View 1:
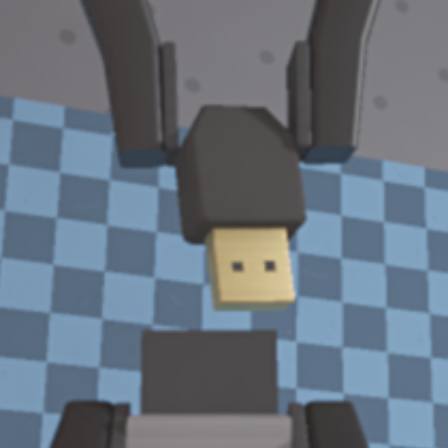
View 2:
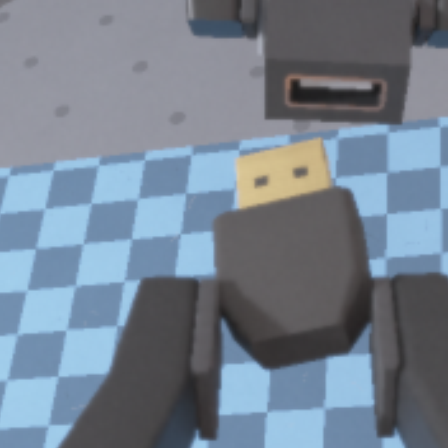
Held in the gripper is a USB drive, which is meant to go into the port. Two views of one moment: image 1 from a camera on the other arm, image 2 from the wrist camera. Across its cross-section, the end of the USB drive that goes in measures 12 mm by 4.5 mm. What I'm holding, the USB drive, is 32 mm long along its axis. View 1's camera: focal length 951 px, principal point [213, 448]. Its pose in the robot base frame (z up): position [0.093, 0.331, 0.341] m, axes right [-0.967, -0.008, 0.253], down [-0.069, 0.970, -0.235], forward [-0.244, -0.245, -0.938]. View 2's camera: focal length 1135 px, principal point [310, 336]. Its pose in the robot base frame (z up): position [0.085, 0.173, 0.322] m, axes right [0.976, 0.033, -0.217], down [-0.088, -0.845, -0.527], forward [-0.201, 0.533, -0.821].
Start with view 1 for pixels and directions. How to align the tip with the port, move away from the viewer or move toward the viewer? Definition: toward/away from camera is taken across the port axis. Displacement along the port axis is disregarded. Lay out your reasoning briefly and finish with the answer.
View 1: tip at [253, 306], port at [209, 345]
View 2: tip at [282, 158], port at [335, 93]
Let g be the gap along the axis, d the offset away from view 1's camera, and s the offset to the right in view 1
s ≈ 6.7 mm
In view 1 it looks 5.9 mm out along the axis: 0.93 g - 0.37 d + 0.01 s = 5.9
In view 2 it looks 8.7 mm out along the axis: 0.74 g + 0.68 d - 0.04 s = 8.7
Solving: g = 8.0 mm, d = 4.4 mm
So: toward
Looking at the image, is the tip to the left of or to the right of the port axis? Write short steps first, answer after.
Tip at [253, 306], port at [209, 345]
Gap along the axis ≈ 8.1 mm
Pushed straight in, it lands at [254, 356]
Its miss has a component of 44.9 px to the right
Scale that way ≈ 6.68 px/mm
Offset = 44.9 / 6.68 = 6.7 mm
So: right
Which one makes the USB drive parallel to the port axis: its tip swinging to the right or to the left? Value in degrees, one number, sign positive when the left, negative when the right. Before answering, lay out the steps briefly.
Tip at [253, 306]
30 mm back along its center line: [231, 126]
If it were straight, that would be at [251, 137]
The difference has a component of 20.2 px to the left
At about 6.21 px/mm, that's 20.2 / 6.21 = 3.3 mm
Its back end leans asin(3.3 / 30) = 6° that way, so its tip points to the right
So: 6
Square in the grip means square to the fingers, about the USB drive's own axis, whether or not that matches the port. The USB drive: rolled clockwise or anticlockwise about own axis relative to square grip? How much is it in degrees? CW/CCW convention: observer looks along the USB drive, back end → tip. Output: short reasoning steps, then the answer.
Across its tip, its midline runs from [216, 307] to [290, 306]
Square in the fingers, that would run from [215, 310] to [292, 303]
So it's rolled about 14° anticlockwise
So: anticlockwise, 14°
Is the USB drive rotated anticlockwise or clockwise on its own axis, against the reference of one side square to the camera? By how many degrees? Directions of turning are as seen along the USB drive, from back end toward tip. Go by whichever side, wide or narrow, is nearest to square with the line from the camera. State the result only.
anticlockwise, 20°
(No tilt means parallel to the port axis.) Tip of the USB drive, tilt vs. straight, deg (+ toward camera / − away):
-7°
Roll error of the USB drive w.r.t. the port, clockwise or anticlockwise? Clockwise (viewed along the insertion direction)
anticlockwise
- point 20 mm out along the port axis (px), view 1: [209, 223]
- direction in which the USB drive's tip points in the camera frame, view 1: [0.11, 0.98, -0.16]
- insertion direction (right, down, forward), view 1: [0.00, 0.96, -0.27]
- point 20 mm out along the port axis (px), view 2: [332, 212]
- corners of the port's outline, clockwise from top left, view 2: [289, 78], [382, 82], [379, 107], [289, 103]
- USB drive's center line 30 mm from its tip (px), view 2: [300, 335]
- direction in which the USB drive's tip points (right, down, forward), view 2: [-0.09, -0.80, 0.60]
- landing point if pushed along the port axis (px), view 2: [284, 112]
